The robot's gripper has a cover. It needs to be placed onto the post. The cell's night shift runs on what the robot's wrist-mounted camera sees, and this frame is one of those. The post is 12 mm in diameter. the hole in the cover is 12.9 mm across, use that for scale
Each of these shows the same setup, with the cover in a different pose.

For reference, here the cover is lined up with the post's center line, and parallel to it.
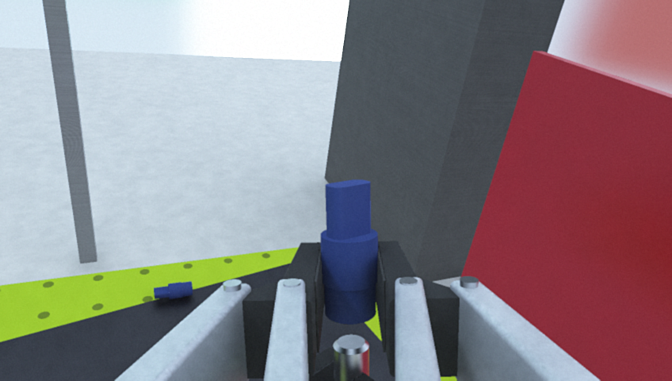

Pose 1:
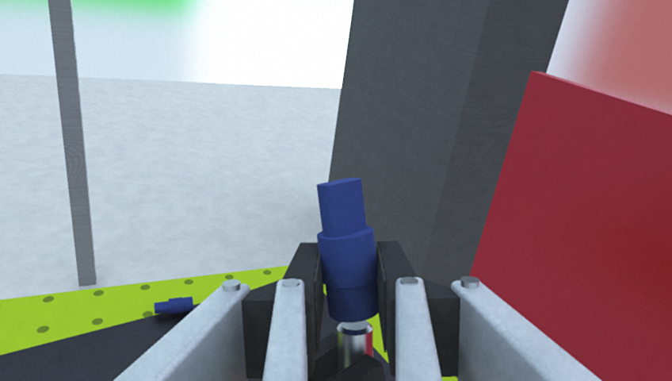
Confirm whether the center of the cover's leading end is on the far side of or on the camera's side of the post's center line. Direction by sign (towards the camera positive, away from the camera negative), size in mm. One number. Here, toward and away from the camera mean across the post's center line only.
3.2

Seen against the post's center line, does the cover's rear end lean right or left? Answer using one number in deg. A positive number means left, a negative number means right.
5

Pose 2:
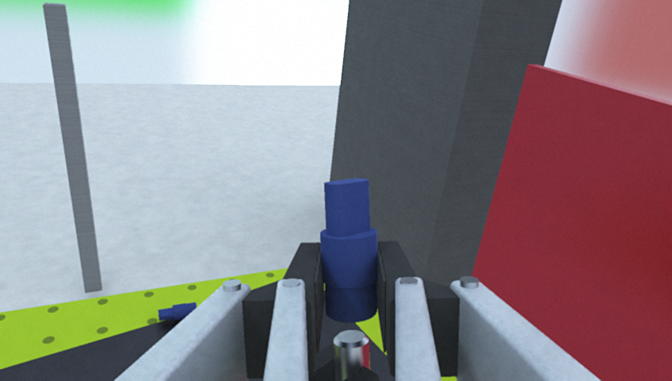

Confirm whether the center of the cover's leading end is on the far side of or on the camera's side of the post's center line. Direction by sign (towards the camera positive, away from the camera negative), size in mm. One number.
2.6

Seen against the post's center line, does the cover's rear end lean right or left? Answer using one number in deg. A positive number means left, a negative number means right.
-1

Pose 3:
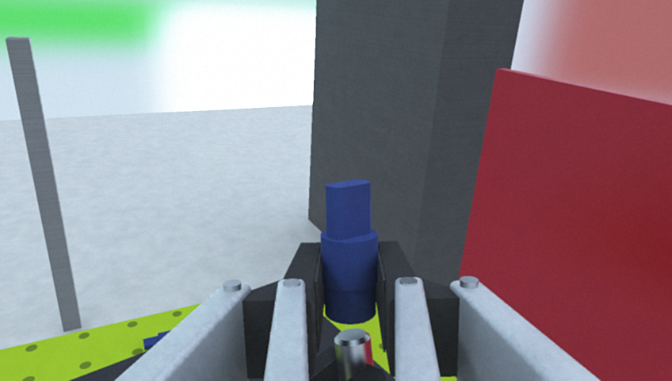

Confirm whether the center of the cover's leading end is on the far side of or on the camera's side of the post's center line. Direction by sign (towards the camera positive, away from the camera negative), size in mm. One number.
-1.8

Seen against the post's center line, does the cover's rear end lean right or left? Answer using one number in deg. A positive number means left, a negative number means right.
-5

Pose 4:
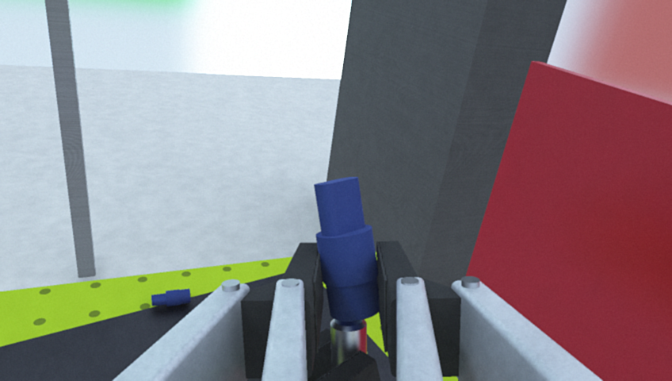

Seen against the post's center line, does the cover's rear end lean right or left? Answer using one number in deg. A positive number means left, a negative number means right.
7

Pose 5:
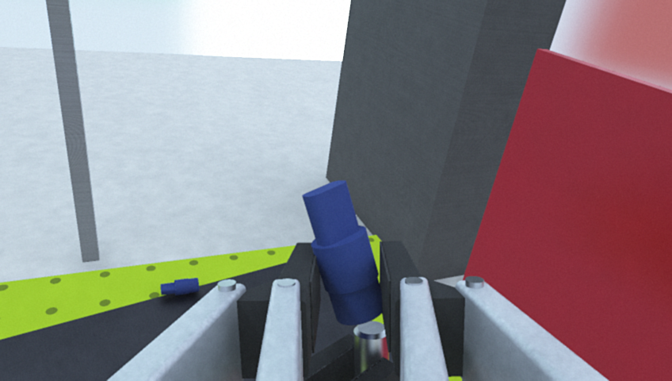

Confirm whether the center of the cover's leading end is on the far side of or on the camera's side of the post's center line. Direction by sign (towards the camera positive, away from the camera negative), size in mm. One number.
3.5

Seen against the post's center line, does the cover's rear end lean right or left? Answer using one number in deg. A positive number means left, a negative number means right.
15

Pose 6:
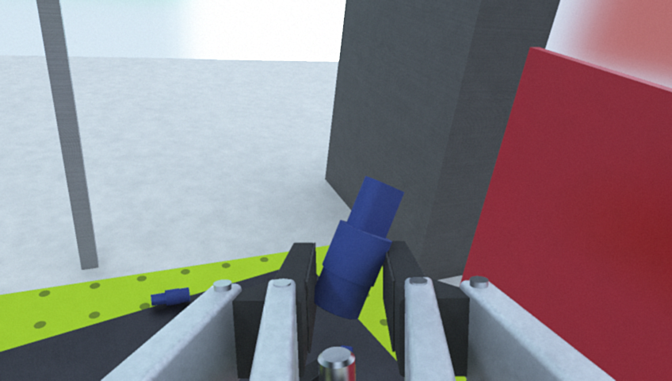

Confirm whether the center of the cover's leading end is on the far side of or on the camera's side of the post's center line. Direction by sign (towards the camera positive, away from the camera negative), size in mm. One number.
-4.5

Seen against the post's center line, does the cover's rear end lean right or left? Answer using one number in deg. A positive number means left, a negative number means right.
-25

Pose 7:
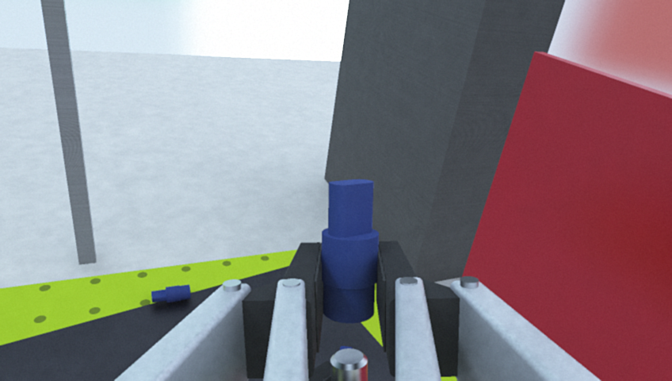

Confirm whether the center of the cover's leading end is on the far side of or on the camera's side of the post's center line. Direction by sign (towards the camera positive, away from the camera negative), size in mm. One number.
-5.5

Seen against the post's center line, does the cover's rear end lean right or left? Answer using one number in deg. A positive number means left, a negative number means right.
-2
